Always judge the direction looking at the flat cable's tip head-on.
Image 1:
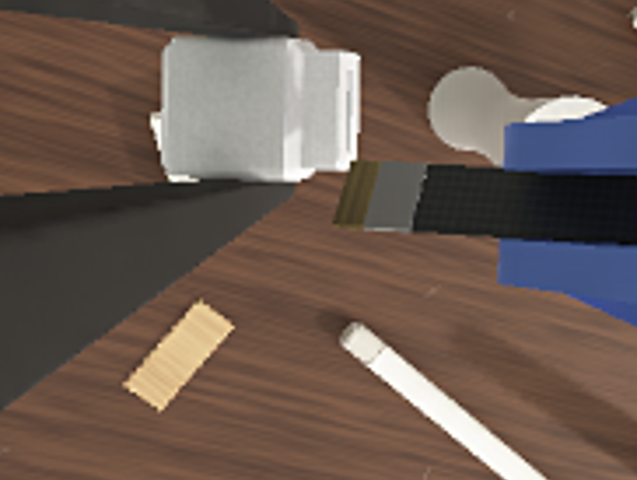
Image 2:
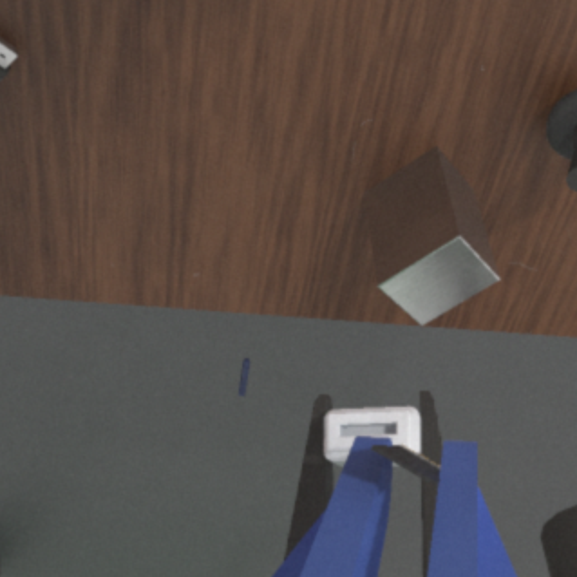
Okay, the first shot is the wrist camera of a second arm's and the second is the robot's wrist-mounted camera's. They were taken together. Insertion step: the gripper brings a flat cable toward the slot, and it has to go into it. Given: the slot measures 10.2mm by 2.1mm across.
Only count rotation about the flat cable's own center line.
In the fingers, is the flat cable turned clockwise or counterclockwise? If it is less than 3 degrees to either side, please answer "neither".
counterclockwise

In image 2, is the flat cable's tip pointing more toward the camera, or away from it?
away
